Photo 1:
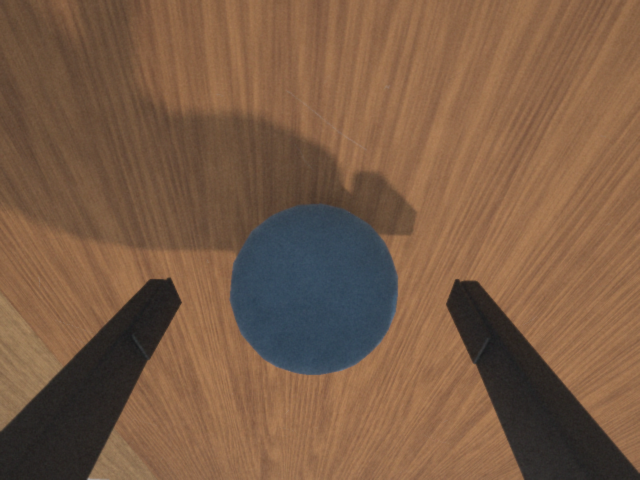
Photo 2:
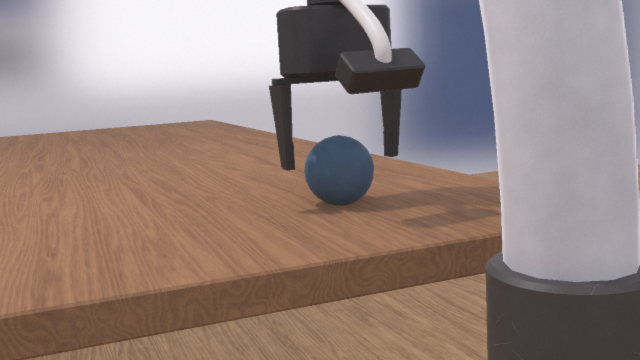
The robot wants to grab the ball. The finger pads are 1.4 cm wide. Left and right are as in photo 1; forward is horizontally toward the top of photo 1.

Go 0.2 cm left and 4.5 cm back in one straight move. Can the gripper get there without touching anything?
Yes
